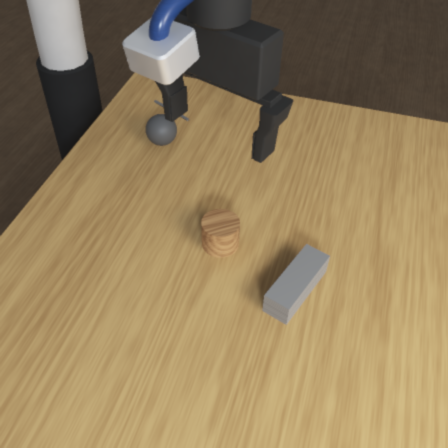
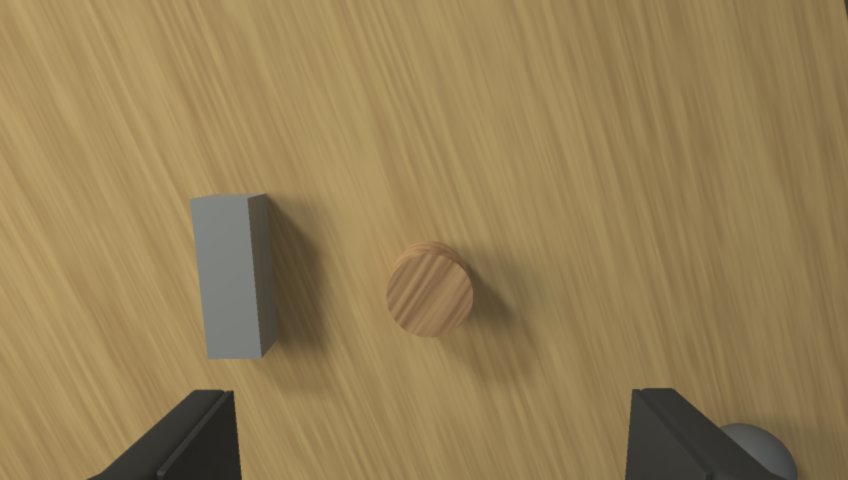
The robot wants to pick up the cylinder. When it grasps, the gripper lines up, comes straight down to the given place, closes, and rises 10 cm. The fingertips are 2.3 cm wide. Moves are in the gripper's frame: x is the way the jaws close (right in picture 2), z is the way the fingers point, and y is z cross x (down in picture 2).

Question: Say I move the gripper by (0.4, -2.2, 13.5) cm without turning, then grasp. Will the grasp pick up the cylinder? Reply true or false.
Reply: false

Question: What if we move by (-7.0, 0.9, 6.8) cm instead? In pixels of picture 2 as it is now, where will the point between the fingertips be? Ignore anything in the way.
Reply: (245, 349)

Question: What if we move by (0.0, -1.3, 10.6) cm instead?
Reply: (430, 267)
